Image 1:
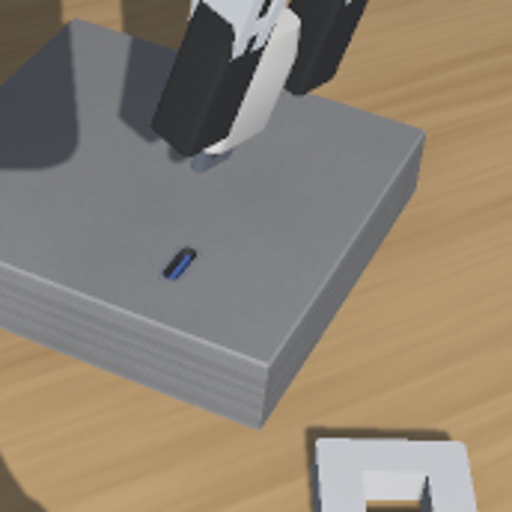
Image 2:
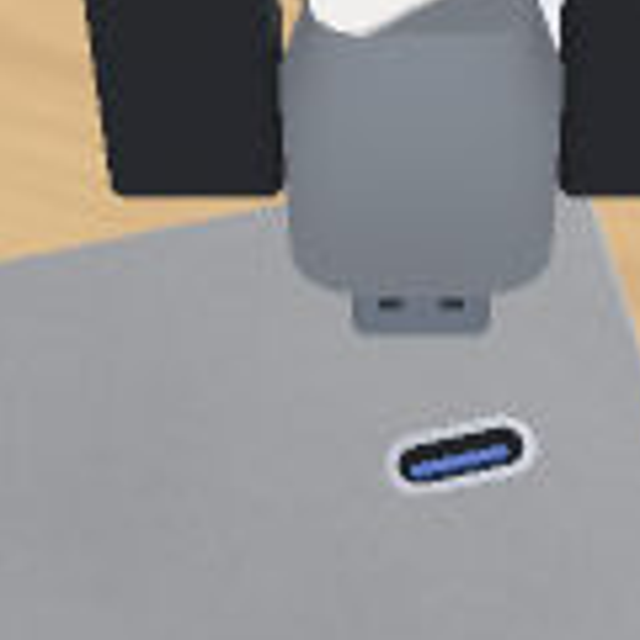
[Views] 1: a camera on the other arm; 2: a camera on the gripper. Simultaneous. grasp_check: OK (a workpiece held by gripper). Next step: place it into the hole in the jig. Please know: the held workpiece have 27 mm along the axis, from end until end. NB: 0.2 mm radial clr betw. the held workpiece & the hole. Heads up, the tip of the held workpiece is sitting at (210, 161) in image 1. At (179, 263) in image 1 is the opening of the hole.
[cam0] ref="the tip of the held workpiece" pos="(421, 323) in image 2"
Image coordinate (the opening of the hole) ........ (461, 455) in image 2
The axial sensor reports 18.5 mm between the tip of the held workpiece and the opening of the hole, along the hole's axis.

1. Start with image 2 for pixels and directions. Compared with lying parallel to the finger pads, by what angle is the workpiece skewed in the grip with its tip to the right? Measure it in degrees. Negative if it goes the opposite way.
0
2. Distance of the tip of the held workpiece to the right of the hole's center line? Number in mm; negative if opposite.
-4.0
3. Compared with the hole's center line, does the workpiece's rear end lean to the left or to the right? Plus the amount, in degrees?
left, 6 degrees
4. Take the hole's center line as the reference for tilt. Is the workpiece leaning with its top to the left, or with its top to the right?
Top to the left
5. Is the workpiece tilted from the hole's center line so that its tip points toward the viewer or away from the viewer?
toward
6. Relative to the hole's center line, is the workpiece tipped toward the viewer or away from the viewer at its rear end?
away
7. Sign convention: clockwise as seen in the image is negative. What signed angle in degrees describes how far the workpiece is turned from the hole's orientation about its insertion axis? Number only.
-16
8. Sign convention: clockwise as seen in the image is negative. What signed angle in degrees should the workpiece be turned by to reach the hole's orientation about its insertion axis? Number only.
16
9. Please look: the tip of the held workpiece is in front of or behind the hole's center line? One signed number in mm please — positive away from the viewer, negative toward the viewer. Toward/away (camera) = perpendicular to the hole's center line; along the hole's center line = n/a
0.3
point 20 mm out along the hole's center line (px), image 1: (189, 161)
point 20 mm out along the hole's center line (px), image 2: (487, 328)
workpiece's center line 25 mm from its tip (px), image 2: (421, 27)
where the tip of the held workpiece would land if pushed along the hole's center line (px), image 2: (403, 441)
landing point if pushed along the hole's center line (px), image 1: (200, 255)
